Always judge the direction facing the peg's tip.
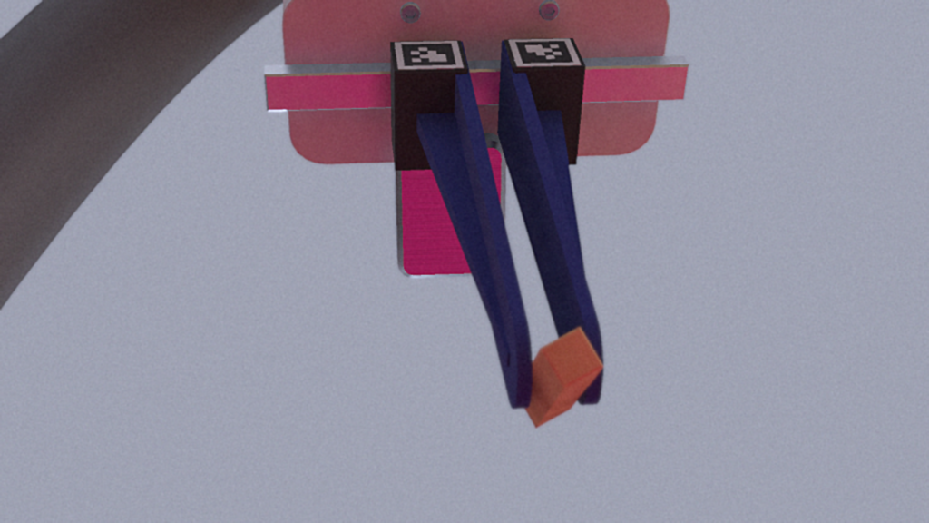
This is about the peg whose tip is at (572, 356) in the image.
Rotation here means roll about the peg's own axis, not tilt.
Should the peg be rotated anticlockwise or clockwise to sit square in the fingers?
Clockwise
